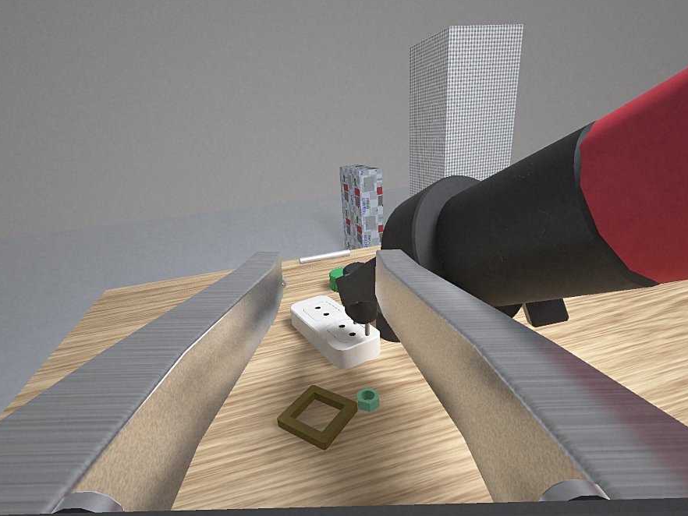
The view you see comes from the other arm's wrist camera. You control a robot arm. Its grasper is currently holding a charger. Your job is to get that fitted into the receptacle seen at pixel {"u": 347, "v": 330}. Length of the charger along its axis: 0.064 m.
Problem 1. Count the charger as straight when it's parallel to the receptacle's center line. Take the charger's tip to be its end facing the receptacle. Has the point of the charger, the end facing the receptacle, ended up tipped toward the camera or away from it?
Away from it
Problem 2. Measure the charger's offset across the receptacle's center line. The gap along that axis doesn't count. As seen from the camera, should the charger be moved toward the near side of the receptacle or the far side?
far
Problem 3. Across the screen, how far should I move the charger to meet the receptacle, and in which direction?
13.4 mm to the left
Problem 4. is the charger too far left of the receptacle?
no
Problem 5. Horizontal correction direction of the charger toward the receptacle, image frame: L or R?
L
